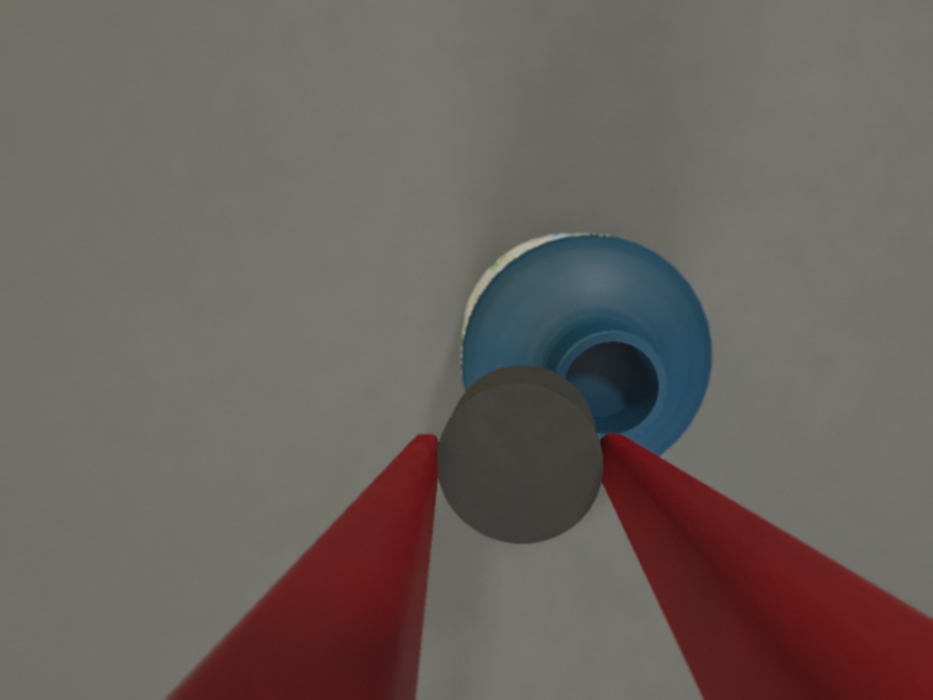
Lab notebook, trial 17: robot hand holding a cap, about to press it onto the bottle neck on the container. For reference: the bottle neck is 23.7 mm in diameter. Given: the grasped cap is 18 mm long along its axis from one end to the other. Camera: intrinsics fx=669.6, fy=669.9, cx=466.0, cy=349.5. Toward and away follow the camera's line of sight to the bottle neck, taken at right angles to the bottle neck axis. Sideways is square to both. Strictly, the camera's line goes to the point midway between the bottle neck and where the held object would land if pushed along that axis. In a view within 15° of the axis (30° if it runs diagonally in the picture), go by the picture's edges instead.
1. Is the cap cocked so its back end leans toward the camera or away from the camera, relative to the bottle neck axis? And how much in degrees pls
Toward, 4°

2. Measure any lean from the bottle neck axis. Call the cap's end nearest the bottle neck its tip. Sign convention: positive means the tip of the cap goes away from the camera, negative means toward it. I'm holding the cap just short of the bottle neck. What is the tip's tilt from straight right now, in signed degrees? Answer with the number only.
4

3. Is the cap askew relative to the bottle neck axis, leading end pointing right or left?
Right

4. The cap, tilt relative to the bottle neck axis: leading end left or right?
Right

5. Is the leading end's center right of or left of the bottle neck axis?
Left

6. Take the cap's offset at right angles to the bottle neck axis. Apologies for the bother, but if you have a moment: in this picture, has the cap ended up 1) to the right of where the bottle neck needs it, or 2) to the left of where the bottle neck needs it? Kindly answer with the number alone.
2

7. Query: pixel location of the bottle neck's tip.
(611, 388)

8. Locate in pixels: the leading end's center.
(522, 435)

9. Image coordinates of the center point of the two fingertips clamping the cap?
(518, 456)

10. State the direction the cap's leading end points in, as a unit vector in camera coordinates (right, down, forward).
[0.12, -0.16, 0.98]

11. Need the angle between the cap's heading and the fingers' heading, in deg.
7°

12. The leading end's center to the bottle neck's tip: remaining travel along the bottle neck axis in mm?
2.8 mm

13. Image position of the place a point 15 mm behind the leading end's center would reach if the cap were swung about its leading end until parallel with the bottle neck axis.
(529, 460)

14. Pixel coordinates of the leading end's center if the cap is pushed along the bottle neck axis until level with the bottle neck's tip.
(521, 431)
